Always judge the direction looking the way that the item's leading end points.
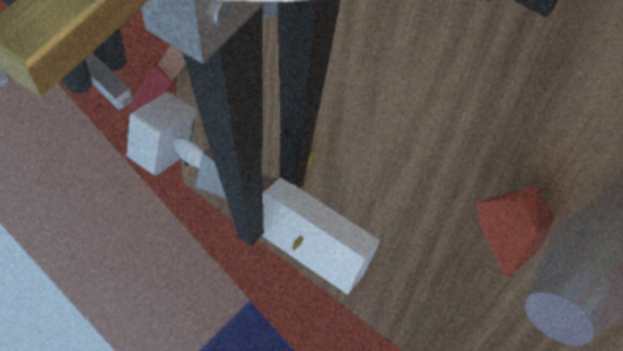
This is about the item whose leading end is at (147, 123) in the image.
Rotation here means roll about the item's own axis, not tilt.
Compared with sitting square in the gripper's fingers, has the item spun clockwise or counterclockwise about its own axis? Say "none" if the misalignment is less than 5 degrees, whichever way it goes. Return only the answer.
clockwise
